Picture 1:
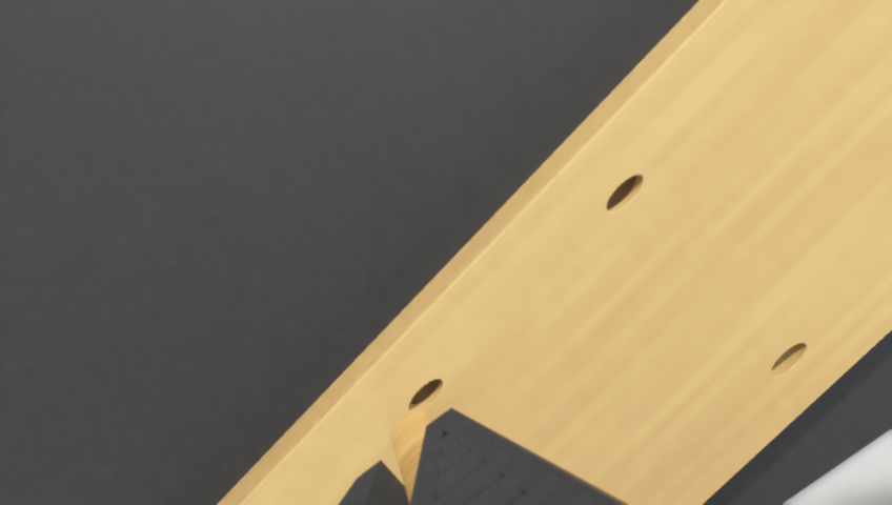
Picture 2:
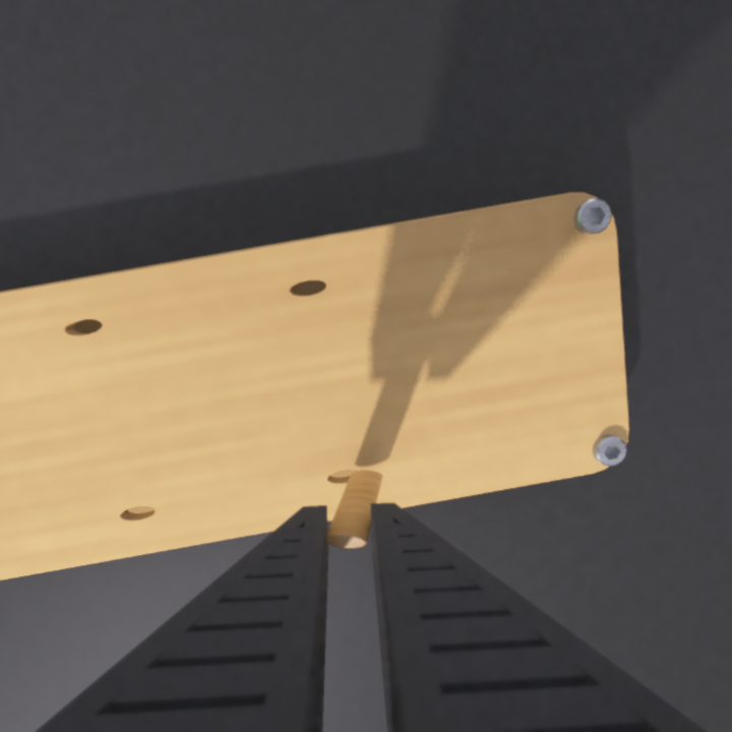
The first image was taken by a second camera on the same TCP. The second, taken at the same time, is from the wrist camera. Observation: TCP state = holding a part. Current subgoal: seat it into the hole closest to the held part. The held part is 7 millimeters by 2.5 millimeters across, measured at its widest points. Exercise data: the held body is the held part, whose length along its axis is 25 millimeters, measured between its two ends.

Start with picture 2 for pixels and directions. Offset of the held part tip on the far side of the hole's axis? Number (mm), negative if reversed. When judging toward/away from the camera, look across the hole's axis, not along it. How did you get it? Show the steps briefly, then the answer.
Picture 2: tip at (366, 475), hole at (344, 476)
Picture 1: tip at (406, 423), hole at (425, 396)
Let g be the gap along the axis, d the offset away from picture 2's camera, and s the offset to the right in picture 2
s ≈ 4.9 mm
In picture 2 it looks -0.2 mm out along the axis: 0.41 g + 0.91 d - 0.05 s = -0.2
In picture 1 it looks 4.1 mm out along the axis: 0.42 g - 0.73 d + 0.54 s = 4.1
Solving: g = 2.0 mm, d = -0.8 mm
So: -0.8
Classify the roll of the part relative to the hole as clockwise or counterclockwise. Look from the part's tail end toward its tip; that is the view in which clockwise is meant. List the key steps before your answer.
Across its tip, its midline runs from (351, 474) to (382, 475)
Matched to the hole, that would run from (351, 476) to (382, 473)
So it's rolled about 9° clockwise
So: clockwise
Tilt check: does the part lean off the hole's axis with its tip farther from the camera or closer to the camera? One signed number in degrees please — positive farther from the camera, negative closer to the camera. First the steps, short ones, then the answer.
Tip at (366, 475)
20 mm back along its center line: (350, 524)
If it were straight, that would be at (372, 523)
The difference has a component of 1.1 px farther from the camera
At about 5.23 px/mm, that's 1.1 / 5.23 = 0.2 mm
Its tail end leans asin(0.2 / 20) = 1° that way, so its tip points closer to the camera
So: -1
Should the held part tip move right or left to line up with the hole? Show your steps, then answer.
Tip at (366, 475), hole at (344, 476)
Gap along the axis ≈ 2.0 mm
Pushed straight in, it lands at (366, 471)
Its miss has a component of 22.0 px right
Scale that way ≈ 4.52 px/mm
Offset = 22.0 / 4.52 = 4.9 mm
So: left
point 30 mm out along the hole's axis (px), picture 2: (344, 556)
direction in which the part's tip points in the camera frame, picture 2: [0.14, -0.21, 0.97]
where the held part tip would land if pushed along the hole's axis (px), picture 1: (406, 417)
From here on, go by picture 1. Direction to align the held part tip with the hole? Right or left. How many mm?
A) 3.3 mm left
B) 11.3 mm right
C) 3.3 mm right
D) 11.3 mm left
C
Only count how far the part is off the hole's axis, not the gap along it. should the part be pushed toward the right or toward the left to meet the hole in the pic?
toward the right
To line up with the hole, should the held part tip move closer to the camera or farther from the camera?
closer
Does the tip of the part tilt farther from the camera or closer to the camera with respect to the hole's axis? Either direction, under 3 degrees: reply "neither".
farther
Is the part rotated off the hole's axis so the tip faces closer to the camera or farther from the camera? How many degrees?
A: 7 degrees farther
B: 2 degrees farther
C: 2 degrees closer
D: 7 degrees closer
A
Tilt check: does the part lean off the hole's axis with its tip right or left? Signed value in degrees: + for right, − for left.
-8
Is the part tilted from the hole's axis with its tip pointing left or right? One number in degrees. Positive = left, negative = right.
8
